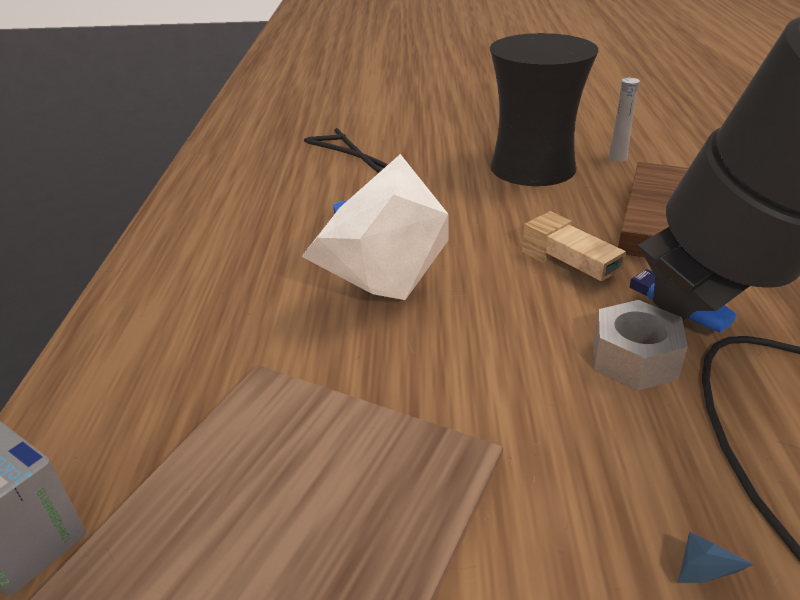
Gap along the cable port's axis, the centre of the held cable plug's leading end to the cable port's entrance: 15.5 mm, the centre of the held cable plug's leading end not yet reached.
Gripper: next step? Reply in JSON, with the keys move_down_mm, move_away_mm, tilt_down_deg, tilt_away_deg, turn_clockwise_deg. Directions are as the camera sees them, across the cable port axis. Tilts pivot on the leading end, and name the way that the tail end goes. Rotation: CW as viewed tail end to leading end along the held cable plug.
{"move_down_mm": 0.1, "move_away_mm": -0.1, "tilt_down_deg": 0, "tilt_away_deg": 0, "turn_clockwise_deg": 0}

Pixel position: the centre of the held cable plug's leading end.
(637, 278)

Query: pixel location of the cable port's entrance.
(613, 266)

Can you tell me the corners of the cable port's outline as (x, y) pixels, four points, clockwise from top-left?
(606, 266), (622, 256), (620, 266), (604, 276)

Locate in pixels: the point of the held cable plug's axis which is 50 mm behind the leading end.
(724, 320)

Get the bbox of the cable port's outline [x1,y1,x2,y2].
[604, 256, 622, 276]

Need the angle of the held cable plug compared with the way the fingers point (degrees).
72°

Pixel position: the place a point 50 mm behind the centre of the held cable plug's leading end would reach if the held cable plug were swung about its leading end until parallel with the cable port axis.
(724, 320)

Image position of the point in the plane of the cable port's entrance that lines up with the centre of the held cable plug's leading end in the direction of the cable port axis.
(613, 266)
